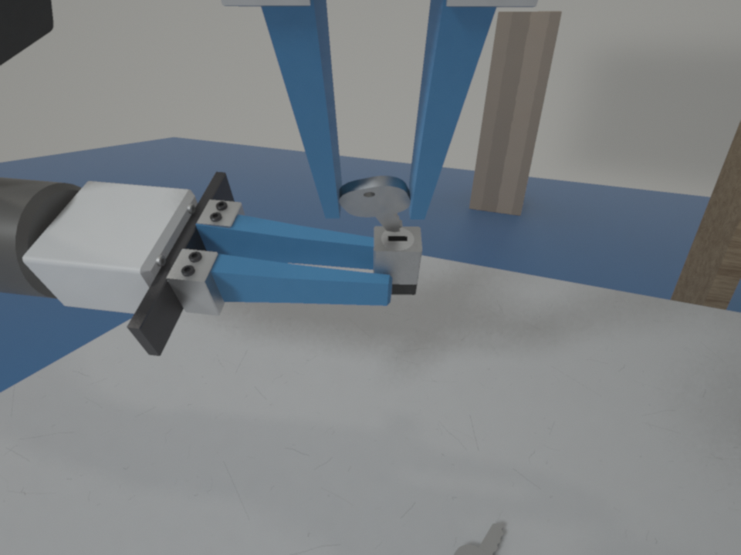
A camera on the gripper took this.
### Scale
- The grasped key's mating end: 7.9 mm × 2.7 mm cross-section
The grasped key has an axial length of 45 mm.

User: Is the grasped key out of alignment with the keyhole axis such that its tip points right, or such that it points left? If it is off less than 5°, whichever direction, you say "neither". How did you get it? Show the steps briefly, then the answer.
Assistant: Tip at [397, 228]
30 mm back along its center line: [377, 201]
If it were straight, that would be at [401, 170]
The difference has a component of 21.5 px left
At about 2.74 px/mm, that's 21.5 / 2.74 = 7.8 mm
Its back end leans asin(7.8 / 30) = 15° that way, so its tip points right
Answer: right
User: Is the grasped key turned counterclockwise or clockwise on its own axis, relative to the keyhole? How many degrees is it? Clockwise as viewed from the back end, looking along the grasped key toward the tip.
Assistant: 0°
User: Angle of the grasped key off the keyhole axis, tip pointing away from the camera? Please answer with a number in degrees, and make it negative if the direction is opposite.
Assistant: 27
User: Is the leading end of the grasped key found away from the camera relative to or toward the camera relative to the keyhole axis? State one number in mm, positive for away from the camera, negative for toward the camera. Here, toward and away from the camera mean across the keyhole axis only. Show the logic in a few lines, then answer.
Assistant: Tip at [397, 228], keyhole at [397, 238]
Gap along the axis ≈ 2.3 mm
Pushed straight in, it lands at [396, 232]
Its miss has a component of 5.8 px away from the camera
Scale that way ≈ 1.66 px/mm
Offset = 5.8 / 1.66 = 3.5 mm
Answer: 3.5
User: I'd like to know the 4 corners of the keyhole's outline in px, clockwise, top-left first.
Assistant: [387, 235], [407, 236], [407, 241], [387, 241]
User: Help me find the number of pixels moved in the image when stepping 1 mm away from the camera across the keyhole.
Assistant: 1.7
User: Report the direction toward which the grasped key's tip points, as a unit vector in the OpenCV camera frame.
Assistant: [0.31, 0.23, 0.92]
